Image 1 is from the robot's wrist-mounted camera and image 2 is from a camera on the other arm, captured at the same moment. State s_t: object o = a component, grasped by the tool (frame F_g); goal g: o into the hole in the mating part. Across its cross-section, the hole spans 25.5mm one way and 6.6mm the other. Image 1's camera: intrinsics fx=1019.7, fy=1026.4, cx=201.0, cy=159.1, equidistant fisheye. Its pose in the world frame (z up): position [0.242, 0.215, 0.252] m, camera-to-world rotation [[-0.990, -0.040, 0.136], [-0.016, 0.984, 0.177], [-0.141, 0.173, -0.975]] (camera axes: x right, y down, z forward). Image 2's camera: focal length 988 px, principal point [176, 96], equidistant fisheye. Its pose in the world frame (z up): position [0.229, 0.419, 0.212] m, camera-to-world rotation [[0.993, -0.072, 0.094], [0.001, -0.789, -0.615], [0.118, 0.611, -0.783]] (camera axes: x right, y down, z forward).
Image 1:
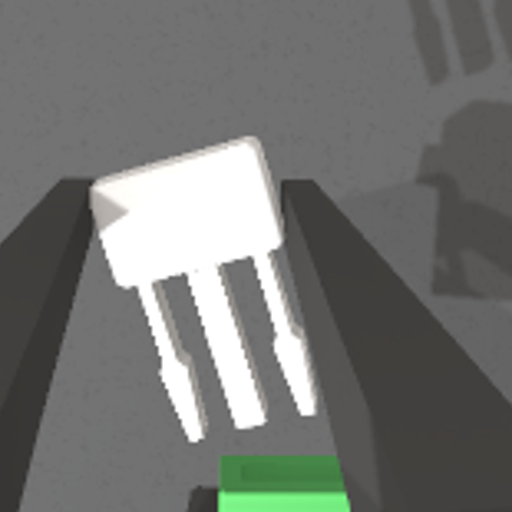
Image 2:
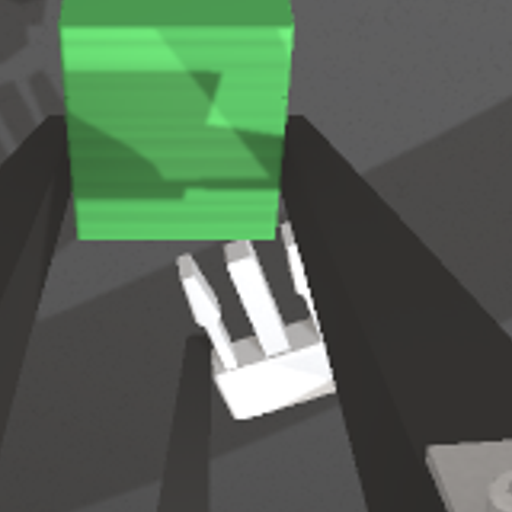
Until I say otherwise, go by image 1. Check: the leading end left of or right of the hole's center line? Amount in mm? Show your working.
Leading end at [253, 420], hole at [314, 473]
Gap along the axis ≈ 10.1 mm
Pushed straight in, it lands at [251, 472]
Its miss has a component of 63.2 px left
Scale that way ≈ 5.72 px/mm
Offset = 63.2 / 5.72 = 11.0 mm
So: 11.0 mm left

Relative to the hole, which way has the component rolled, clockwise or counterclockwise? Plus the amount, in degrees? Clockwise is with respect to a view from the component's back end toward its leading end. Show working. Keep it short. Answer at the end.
Across its leading end, its midline runs from [192, 433] to [316, 405]
Matched to the hole, that would run from [191, 437] to [316, 402]
So it's rolled about 7° clockwise
So: 7 degrees clockwise

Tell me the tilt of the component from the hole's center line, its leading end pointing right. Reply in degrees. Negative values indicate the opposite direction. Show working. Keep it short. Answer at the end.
Leading end at [253, 420]
30 mm back along its center line: [201, 258]
If it were straight, that would be at [259, 251]
The difference has a component of 57.2 px left
At about 6.13 px/mm, that's 57.2 / 6.13 = 9.3 mm
Its back end leans asin(9.3 / 30) = 18° that way, so its leading end points right
So: 18

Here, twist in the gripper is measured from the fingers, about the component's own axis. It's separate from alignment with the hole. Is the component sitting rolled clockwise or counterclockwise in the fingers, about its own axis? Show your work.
Across its leading end, its midline runs from [192, 433] to [316, 405]
Square in the fingers, that would run from [191, 438] to [315, 401]
So it's rolled about 9° clockwise
So: clockwise
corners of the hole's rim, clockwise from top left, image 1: [241, 464], [384, 464], [389, 481], [242, 481]
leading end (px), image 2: [237, 250]
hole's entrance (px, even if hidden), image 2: [175, 212]
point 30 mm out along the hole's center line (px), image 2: [175, 322]
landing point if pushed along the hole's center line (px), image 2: [239, 210]
